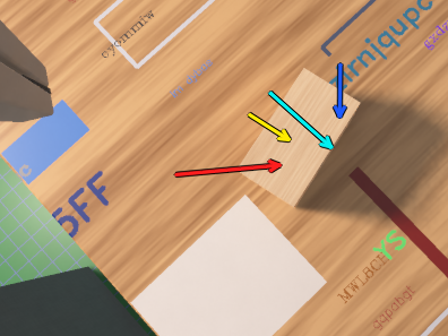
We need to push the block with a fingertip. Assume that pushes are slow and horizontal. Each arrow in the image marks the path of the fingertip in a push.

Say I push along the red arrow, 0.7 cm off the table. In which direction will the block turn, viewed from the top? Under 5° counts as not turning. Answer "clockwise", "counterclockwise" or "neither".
counterclockwise
